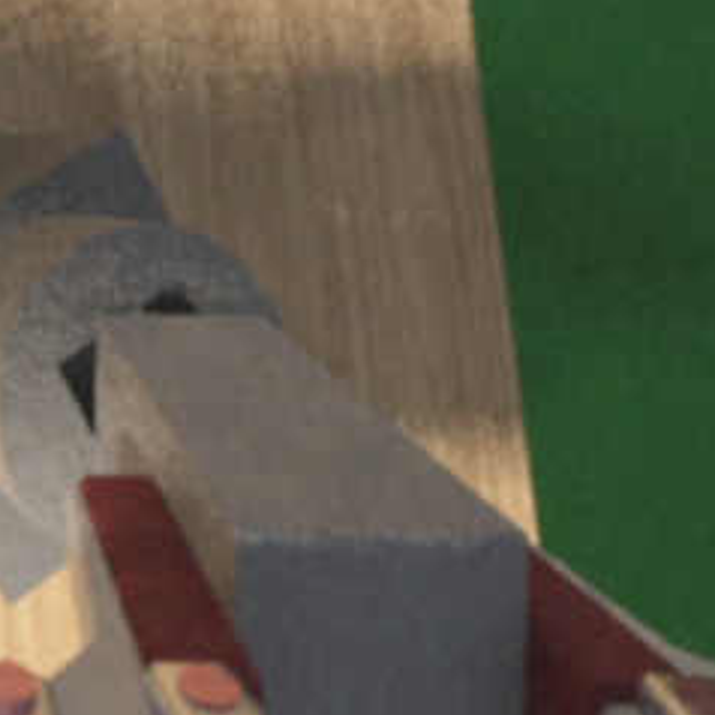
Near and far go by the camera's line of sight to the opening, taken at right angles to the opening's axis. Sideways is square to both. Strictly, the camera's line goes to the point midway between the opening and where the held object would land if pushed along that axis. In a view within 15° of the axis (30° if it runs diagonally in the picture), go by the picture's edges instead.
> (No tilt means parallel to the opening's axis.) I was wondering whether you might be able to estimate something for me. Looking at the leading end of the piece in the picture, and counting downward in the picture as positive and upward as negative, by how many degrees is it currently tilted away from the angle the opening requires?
-13.8°
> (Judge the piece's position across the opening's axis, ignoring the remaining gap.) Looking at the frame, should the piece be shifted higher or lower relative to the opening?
Lower
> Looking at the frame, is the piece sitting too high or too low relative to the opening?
Too high
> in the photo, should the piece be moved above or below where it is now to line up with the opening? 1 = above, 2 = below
2
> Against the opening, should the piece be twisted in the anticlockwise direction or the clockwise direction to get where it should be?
anticlockwise
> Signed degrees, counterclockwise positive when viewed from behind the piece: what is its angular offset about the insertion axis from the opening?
-28.1
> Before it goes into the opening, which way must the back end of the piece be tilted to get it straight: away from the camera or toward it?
The back end must be tilted 12.7° away from the camera.
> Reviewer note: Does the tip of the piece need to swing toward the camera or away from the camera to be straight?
The tip needs to swing 12.7° toward the camera.
